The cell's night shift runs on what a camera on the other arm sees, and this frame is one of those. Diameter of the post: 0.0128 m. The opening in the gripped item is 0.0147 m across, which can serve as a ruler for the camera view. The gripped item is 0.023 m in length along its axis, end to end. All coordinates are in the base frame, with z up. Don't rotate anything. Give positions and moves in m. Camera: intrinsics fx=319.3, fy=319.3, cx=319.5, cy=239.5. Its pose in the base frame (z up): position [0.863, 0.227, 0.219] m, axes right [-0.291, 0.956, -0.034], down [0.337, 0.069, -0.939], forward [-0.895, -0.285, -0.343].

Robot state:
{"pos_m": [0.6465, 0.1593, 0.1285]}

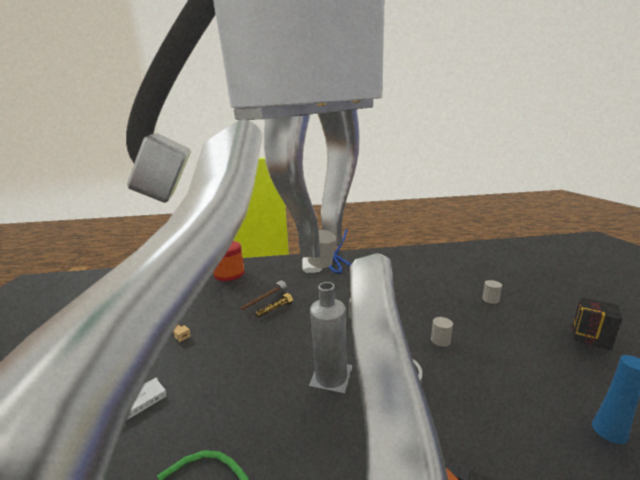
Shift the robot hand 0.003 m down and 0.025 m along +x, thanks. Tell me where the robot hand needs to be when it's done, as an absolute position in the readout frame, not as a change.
[0.6715, 0.1593, 0.1255]
